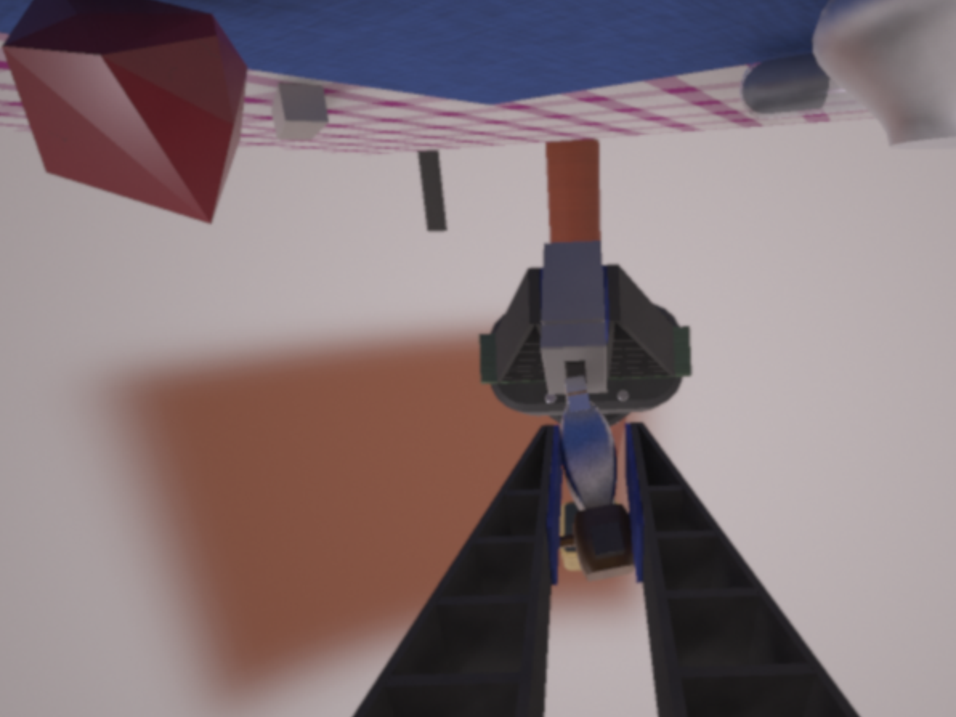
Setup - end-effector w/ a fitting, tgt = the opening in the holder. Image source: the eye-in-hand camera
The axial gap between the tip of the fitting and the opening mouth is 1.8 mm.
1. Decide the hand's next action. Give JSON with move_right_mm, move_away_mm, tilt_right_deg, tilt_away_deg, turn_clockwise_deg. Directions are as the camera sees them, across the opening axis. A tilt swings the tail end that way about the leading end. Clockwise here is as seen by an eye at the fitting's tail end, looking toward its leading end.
{"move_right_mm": 0.4, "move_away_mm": -3.3, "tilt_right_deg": -9, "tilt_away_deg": -6, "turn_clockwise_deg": -1}

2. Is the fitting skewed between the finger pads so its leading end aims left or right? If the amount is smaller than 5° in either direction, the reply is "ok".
left
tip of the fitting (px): (574, 385)
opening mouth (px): (575, 372)
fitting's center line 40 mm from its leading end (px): (604, 540)
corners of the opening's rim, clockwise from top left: (564, 361), (585, 360), (586, 383), (566, 383)
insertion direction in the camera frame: [-0.02, -0.86, 0.51]
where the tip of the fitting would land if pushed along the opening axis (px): (574, 379)
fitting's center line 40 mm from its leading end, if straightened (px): (576, 538)
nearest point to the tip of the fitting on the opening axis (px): (575, 378)
